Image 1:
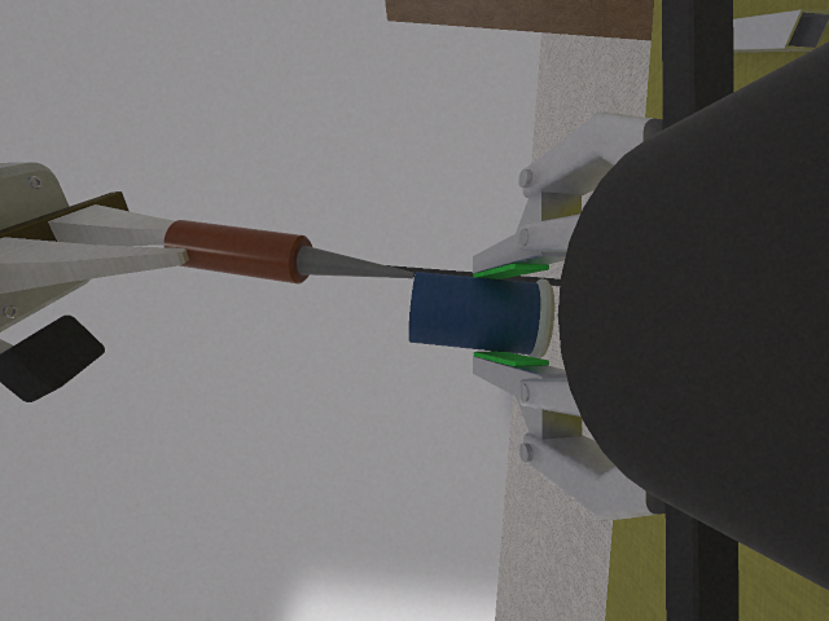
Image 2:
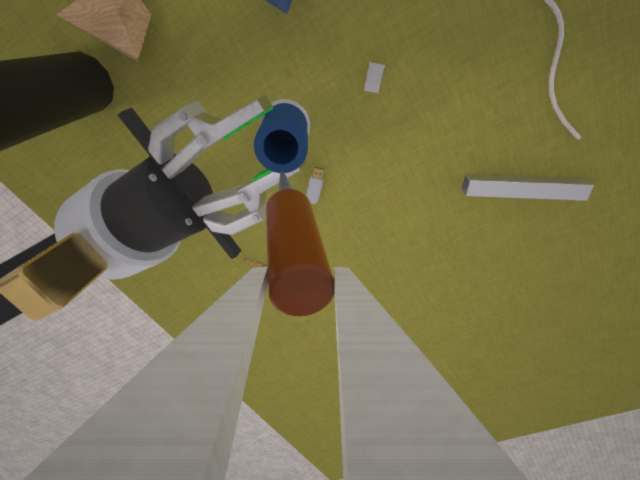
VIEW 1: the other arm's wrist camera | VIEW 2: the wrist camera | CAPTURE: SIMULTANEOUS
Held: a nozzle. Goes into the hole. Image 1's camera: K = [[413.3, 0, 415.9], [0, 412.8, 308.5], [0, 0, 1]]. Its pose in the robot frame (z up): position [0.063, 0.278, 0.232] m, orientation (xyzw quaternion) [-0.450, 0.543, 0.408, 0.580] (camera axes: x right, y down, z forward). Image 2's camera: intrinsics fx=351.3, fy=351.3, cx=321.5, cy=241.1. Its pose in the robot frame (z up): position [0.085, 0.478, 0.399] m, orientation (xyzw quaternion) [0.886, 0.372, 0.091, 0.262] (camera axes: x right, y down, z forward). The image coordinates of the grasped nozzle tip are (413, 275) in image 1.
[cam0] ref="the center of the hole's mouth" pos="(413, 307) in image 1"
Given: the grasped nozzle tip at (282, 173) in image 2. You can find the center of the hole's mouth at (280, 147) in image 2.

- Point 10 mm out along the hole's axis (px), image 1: (386, 304)
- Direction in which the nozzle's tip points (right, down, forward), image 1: [0.97, 0.15, -0.18]
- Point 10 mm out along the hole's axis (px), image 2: (279, 153)
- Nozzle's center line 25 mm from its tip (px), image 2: (285, 192)
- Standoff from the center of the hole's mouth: 0.5 mm
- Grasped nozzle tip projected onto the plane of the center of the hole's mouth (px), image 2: (282, 172)
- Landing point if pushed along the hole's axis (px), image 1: (414, 275)
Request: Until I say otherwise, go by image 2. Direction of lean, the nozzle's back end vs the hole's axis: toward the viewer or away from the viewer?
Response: Toward
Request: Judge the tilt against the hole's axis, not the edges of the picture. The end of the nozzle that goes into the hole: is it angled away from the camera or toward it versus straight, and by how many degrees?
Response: Away from the camera, 2°
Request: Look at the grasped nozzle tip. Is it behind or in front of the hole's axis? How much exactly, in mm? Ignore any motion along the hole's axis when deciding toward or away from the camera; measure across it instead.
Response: Behind, 12.3 mm
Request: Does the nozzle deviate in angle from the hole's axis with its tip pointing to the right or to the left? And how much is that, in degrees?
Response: Left, 6 deg
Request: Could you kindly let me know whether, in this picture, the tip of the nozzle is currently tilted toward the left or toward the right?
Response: The tip is tilted toward the left.
